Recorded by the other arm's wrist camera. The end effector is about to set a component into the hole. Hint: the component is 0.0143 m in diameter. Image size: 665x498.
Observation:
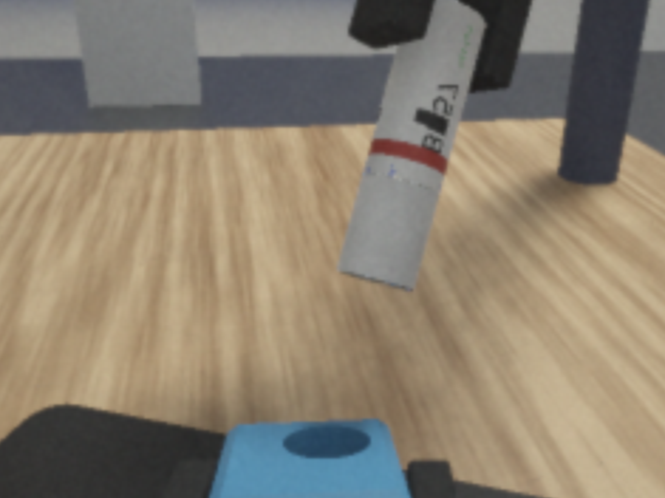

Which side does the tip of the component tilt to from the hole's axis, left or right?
left
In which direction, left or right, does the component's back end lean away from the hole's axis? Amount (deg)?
right, 16 degrees
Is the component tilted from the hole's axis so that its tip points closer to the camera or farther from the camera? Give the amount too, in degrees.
closer, 11 degrees
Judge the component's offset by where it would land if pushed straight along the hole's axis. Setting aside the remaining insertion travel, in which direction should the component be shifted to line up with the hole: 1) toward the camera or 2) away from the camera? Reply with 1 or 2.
1
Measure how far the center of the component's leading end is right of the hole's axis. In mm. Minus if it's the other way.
8
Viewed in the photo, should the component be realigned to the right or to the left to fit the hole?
Left
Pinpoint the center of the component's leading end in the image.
(374, 282)
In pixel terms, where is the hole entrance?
(327, 441)
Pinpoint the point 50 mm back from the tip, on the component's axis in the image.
(447, 15)
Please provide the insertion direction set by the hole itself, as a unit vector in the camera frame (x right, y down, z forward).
[0.00, 0.99, 0.15]
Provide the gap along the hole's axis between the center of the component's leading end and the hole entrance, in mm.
25 mm
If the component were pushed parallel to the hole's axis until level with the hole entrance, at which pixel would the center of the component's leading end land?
(375, 419)
